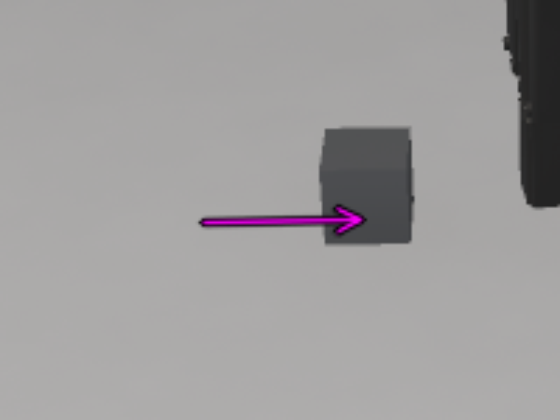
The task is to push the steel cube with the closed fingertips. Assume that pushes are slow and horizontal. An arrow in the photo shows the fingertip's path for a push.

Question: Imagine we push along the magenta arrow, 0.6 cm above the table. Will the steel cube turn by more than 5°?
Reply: Yes
